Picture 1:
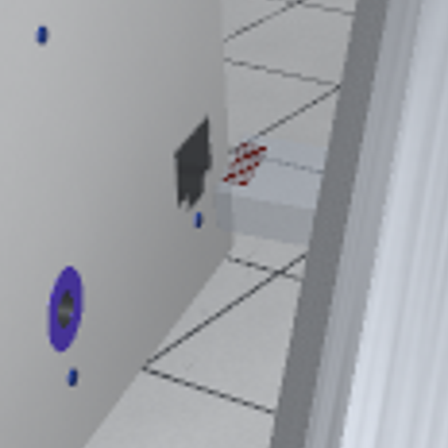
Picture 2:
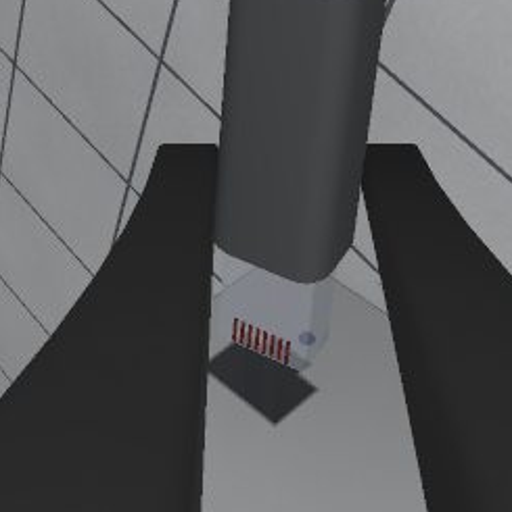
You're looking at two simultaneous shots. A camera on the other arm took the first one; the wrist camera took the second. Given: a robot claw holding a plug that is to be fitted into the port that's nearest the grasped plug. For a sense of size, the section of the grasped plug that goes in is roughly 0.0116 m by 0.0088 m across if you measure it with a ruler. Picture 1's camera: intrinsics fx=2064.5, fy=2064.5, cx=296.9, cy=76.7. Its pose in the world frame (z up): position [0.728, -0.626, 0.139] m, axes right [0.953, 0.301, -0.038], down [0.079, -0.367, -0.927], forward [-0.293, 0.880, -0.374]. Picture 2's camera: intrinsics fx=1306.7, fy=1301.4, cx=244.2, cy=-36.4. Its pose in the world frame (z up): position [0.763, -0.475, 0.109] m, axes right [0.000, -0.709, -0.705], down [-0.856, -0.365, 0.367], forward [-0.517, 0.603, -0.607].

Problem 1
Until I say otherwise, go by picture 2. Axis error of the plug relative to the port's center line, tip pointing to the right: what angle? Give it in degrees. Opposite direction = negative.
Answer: -3.9

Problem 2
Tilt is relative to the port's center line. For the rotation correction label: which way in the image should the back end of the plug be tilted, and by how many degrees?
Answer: Left, 3.9°

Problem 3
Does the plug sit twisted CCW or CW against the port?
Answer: It sits twisted 16.3° CCW.

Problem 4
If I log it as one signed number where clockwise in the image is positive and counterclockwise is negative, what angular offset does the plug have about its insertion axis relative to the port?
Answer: -16.3°

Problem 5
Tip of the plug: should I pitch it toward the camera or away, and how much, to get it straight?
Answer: Away, 3.5°

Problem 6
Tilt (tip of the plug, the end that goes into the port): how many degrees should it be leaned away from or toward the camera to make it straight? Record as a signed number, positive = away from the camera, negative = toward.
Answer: 3.5°

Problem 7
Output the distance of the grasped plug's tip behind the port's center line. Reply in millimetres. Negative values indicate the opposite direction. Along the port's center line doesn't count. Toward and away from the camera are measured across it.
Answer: 2.0

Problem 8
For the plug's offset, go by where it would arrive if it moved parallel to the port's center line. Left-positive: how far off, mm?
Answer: -1.6 mm

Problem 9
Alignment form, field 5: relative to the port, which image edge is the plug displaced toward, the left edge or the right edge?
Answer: Right edge
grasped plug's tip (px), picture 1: x=229, y=180
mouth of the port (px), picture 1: x=193, y=160
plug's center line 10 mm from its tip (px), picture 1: x=303, y=194
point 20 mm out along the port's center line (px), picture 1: x=342, y=174
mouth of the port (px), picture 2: x=258, y=378
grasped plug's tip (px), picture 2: x=272, y=338
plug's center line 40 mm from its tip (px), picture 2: x=301, y=57
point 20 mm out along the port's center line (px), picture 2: x=259, y=256
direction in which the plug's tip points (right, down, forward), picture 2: [-0.07, 0.88, 0.46]
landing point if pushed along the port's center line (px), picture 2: x=271, y=365
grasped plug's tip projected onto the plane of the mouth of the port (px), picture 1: x=195, y=176

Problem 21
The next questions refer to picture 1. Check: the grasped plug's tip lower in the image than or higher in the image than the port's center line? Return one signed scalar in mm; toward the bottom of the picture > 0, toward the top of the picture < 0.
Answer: 2.1

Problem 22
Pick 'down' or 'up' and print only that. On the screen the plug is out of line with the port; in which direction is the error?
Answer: down

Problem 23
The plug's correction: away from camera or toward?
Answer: Toward the camera.
